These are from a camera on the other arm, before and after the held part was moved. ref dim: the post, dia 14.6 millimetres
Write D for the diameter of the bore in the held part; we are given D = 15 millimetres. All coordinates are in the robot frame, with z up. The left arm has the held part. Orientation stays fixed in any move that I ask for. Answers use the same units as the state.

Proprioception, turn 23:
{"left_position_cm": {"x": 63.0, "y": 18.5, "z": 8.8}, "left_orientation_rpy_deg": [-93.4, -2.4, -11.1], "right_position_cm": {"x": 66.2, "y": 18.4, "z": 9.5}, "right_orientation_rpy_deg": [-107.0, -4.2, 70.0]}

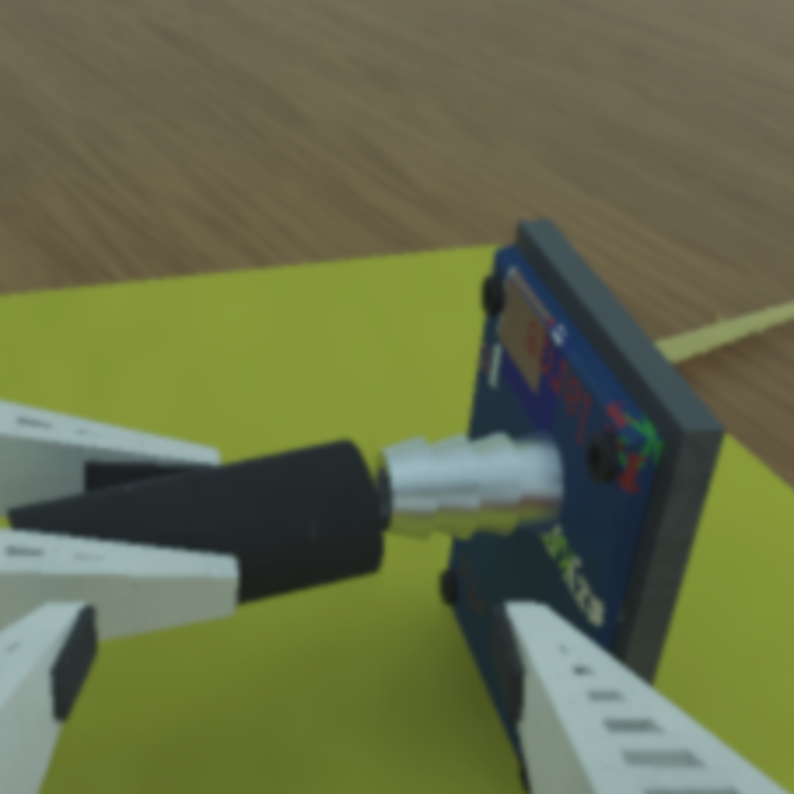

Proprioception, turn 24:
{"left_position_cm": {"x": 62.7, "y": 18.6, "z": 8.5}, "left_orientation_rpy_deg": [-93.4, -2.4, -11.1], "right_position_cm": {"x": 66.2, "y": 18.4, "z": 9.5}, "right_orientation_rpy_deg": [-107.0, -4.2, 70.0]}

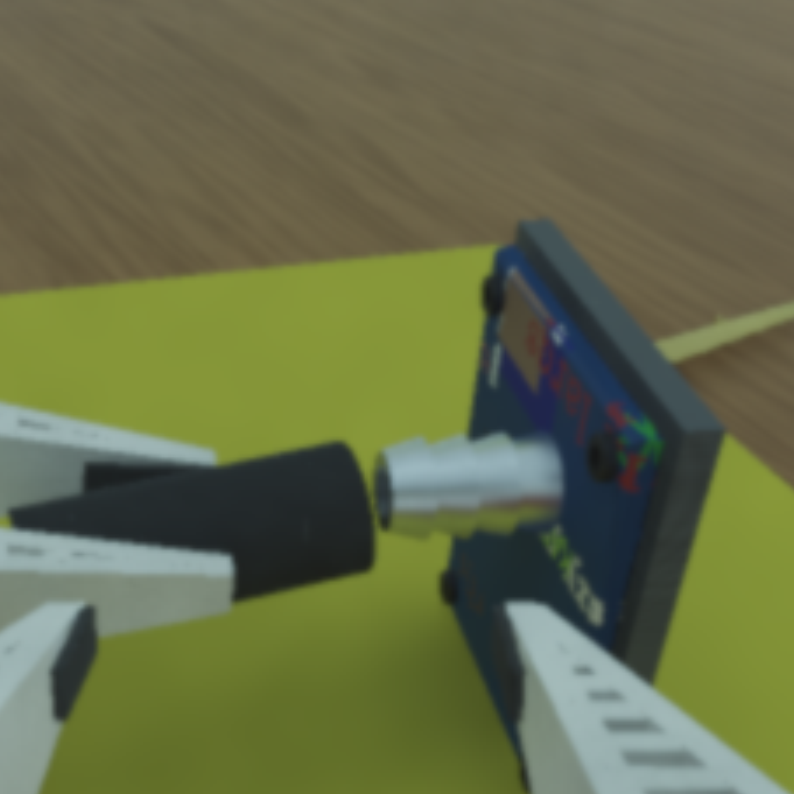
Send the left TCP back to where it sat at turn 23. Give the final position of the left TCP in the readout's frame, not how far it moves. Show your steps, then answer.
Now at {"x": 62.7, "y": 18.6, "z": 8.5}
Move by {"x": 0.3, "y": -0.1, "z": 0.3}
x: 62.7 + 0.3 = 63.0
y: 18.6 - 0.1 = 18.5
z: 8.5 + 0.3 = 8.8
Answer: {"x": 63.0, "y": 18.5, "z": 8.8}
